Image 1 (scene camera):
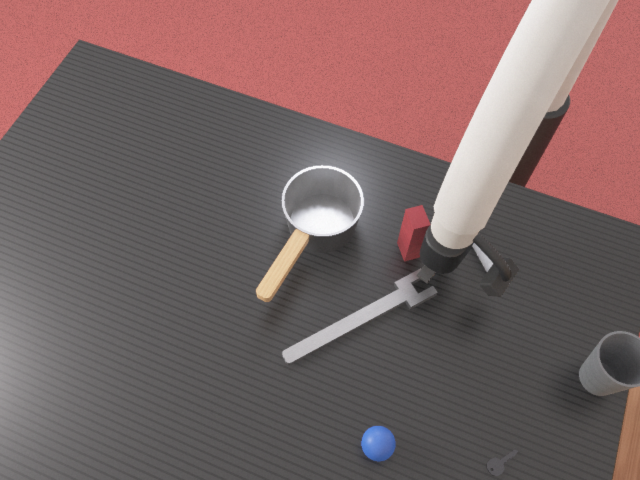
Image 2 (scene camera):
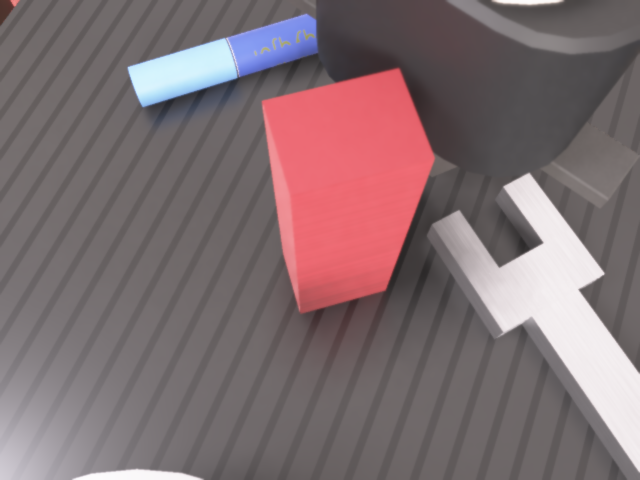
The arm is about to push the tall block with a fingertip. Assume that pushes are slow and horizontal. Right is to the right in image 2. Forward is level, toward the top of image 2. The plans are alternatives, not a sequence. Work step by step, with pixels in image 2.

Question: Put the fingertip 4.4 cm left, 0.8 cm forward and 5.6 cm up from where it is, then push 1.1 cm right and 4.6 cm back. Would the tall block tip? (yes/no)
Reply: Center of mass: (338, 218)
Path: (298, 50) to (336, 188)
The push is 6.6 cm up, and the edge of the base is 1.2 cm past the center of mass.
Tipping takes table friction over about 0.2, and most tables have more.
Answer: yes

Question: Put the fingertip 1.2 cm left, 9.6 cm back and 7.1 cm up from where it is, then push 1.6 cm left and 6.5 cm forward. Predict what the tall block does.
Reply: Center of mass: (338, 218)
Path: (440, 399) to (358, 139)
The push is 8.1 cm up, and the edge of the base is 1.3 cm past the center of mass.
Tipping takes table friction over about 0.2, and most tables have more.
Answer: It starts to tip over.
